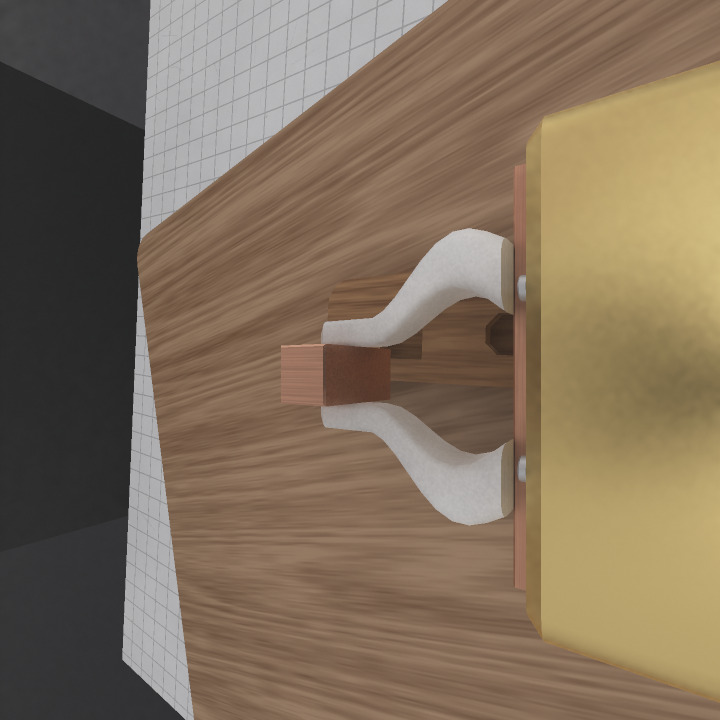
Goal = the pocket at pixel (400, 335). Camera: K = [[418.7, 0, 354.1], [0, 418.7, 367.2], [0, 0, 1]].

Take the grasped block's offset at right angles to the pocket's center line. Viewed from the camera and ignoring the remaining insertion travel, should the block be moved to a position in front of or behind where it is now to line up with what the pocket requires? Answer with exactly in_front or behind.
behind
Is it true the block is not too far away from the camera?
Yes
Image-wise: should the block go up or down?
Up
